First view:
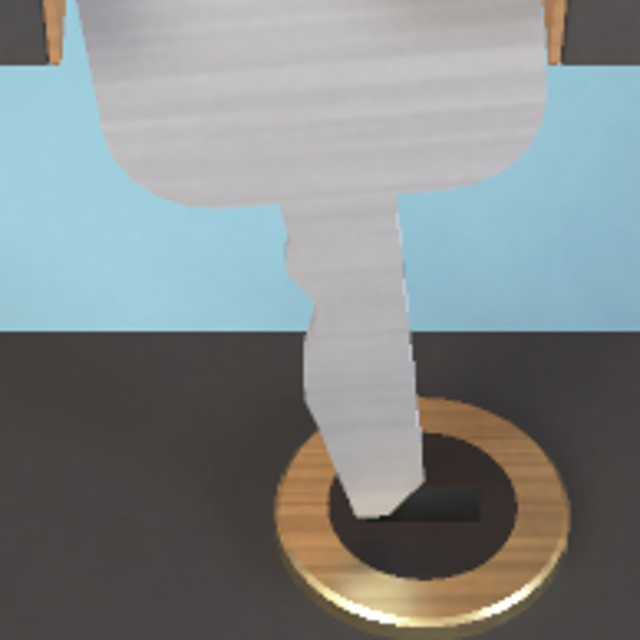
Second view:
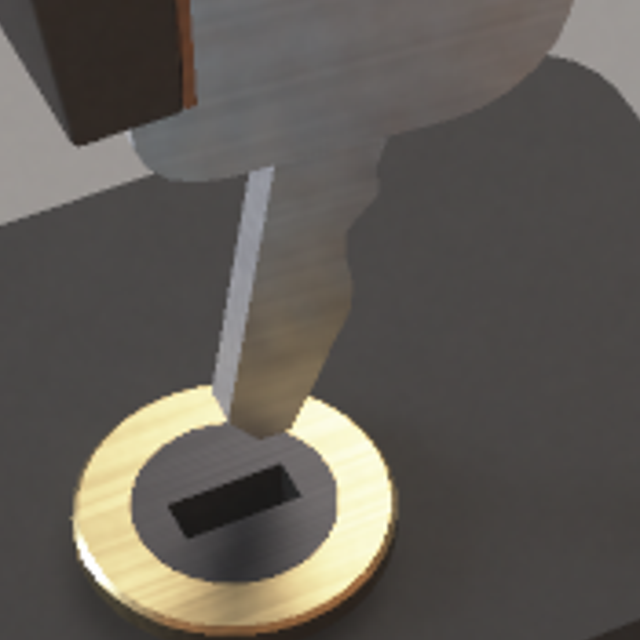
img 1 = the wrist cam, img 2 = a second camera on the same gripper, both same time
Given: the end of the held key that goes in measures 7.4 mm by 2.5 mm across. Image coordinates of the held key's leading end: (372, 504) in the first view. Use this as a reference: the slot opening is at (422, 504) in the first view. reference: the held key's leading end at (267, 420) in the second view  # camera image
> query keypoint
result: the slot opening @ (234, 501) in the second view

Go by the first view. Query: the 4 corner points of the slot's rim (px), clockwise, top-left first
(364, 487), (478, 487), (480, 522), (365, 522)
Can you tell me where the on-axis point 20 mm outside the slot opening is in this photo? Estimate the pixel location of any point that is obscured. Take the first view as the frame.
(433, 310)
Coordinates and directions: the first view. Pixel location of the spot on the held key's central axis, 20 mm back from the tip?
(345, 278)
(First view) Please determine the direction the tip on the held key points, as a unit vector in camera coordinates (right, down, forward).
[0.11, 0.66, 0.74]
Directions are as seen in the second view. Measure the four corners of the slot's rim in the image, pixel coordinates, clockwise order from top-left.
(166, 505), (281, 463), (302, 497), (186, 540)
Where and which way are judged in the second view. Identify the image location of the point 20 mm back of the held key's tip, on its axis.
(308, 215)
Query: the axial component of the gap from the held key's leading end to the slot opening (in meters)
0.0034 m
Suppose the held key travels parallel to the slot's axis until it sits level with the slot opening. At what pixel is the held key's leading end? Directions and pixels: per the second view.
(268, 454)
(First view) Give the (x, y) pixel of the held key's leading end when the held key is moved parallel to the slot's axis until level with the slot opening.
(371, 534)
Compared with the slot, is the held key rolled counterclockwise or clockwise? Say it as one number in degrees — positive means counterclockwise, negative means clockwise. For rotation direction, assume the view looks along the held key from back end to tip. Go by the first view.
0
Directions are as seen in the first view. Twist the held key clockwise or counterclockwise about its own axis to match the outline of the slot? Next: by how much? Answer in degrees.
0 degrees
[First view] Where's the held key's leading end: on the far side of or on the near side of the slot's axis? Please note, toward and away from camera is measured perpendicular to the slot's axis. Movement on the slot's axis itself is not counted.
Near side
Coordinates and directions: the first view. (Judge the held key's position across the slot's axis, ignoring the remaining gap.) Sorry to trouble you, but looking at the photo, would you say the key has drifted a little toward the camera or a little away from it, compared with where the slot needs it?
toward
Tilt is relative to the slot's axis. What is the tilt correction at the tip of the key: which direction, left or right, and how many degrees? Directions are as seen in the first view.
Left, 6°
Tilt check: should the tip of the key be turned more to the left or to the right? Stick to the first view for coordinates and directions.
left
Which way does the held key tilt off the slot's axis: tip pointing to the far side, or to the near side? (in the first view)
Near side
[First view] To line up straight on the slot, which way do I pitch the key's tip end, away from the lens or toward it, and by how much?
Away from the lens, 7°
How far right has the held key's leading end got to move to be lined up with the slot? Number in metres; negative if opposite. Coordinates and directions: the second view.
-0.0024
